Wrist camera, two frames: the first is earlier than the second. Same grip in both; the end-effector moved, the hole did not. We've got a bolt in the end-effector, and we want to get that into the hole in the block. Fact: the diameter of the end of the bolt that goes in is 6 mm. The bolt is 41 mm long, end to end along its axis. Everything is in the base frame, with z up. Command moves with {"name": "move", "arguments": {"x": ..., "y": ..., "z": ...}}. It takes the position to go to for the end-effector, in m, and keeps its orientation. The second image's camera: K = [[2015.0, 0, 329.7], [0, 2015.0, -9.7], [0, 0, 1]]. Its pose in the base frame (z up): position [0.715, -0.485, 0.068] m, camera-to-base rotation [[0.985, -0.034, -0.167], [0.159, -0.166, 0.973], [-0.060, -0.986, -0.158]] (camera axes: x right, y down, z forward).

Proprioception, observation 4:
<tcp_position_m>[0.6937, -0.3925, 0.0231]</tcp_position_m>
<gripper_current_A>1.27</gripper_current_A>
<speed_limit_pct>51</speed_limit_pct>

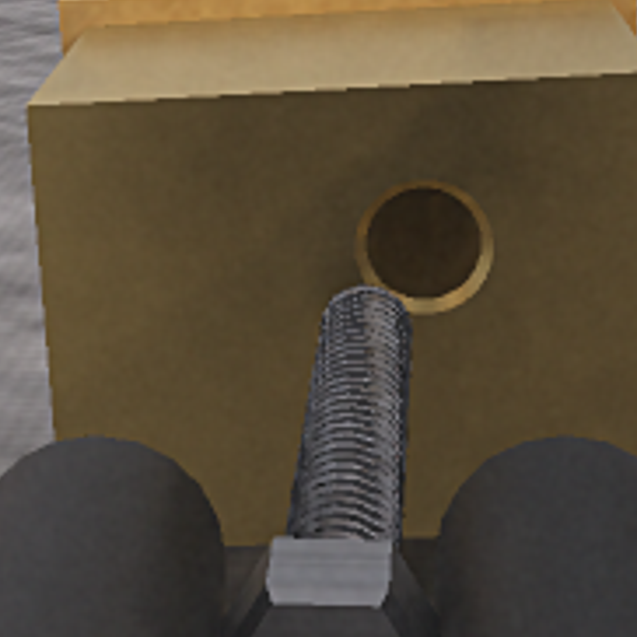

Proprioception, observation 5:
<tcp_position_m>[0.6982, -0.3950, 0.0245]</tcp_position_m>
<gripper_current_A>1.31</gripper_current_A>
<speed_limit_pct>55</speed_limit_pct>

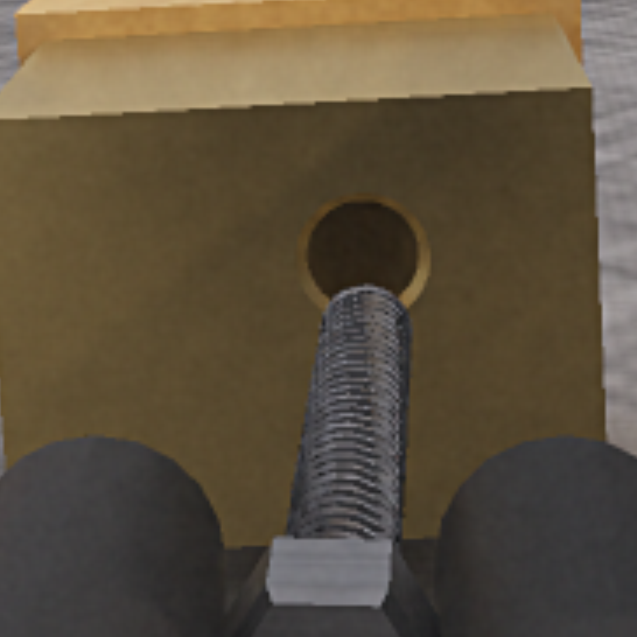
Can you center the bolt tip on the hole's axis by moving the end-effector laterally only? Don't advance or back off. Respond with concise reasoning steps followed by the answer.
Now at [0.6982, -0.3950, 0.0245]
Move by [-0.0001, 0.0000, 0.0029]
x: 0.6982 - 0.0001 = 0.6981
y: -0.3950 + 0.0000 = -0.3950
z: 0.0245 + 0.0029 = 0.0274
Answer: {"name": "move", "arguments": {"x": 0.6981, "y": -0.3950, "z": 0.0274}}

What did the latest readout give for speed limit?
55%
